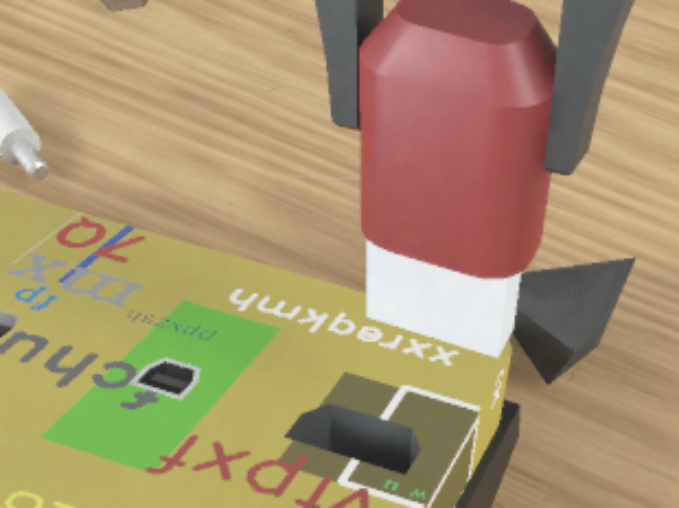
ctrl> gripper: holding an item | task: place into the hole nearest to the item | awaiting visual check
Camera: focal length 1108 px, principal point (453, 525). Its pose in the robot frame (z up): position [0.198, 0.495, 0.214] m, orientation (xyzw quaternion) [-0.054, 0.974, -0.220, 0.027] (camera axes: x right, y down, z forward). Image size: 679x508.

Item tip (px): (445, 315)
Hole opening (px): (358, 435)
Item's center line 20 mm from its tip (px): (452, 210)
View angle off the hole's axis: 51.1 degrees
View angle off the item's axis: 48.7 degrees
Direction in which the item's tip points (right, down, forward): [-0.06, 0.61, 0.79]
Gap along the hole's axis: 25.4 mm
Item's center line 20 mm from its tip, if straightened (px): (459, 199)
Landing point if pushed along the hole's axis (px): (431, 438)
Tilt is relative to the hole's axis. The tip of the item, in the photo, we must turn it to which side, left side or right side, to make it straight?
left
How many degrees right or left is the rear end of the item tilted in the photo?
2.4° left.
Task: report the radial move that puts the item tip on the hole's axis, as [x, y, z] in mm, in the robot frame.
[12.5, 1.8, 1.9]
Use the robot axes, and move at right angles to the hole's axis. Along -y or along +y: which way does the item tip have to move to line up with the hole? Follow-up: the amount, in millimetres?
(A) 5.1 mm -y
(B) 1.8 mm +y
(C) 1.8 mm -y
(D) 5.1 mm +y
B
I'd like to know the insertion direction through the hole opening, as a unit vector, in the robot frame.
[0.09, 0.37, -0.92]
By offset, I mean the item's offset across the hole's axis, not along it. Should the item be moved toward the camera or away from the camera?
toward the camera
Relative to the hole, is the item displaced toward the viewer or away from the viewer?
Away from the viewer
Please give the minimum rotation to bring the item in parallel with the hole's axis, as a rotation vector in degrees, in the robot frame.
[9, -2, 0]
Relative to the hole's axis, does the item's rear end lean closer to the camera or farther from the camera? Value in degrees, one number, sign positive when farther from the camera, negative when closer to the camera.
-8.8
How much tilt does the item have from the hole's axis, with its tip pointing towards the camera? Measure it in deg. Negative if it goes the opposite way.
-8.8
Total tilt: 9.2 degrees
